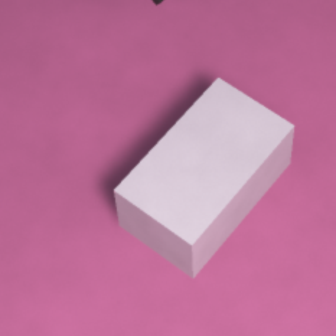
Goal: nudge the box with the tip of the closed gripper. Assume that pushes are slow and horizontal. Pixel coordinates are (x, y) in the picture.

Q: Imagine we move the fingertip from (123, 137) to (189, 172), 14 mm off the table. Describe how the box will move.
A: It slides along with almost no turn.
